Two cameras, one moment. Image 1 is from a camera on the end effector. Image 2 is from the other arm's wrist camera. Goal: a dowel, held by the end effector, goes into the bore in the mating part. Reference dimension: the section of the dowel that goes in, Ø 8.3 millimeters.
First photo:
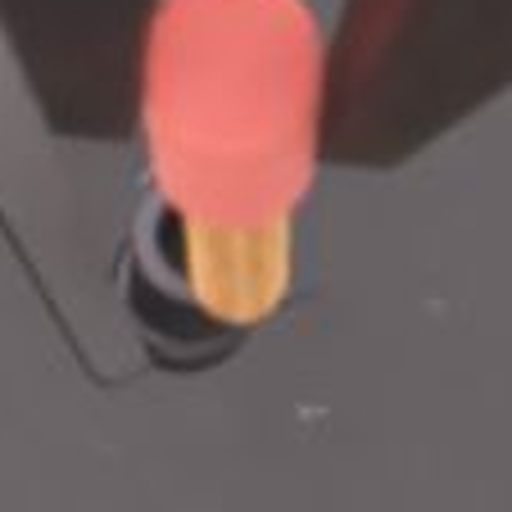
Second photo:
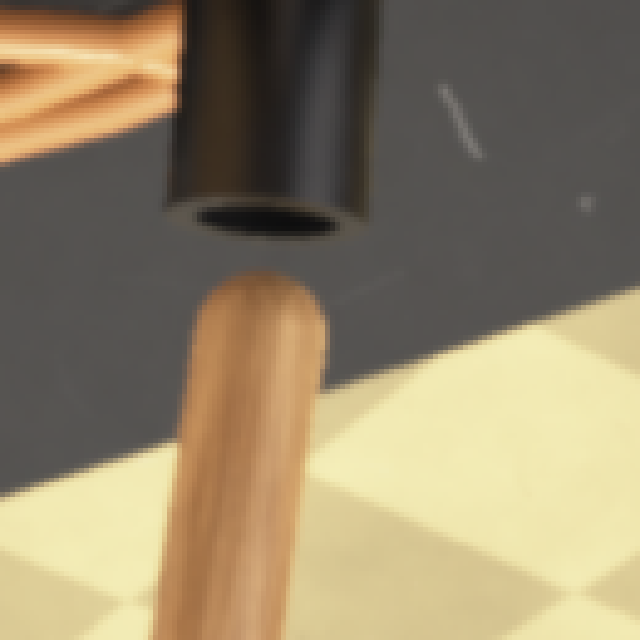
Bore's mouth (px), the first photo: (202, 235)
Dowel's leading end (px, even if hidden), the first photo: (239, 286)
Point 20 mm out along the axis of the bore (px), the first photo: (217, 185)
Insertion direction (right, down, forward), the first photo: [-0.12, 0.15, 0.98]
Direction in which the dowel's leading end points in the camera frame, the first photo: [-0.03, 0.17, 0.99]
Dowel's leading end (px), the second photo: (269, 274)
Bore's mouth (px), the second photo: (266, 221)
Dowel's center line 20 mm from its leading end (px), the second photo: (224, 581)
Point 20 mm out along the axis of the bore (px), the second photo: (243, 542)
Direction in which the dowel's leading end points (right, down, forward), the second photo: [0.12, -0.95, 0.30]
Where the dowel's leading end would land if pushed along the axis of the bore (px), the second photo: (271, 243)
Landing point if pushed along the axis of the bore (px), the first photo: (238, 290)

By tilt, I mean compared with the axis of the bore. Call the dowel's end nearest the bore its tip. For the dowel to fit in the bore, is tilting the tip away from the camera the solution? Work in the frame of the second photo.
No

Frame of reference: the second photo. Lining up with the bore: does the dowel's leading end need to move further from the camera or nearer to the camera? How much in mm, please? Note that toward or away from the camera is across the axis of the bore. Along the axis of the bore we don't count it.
Nearer, 6.1 mm
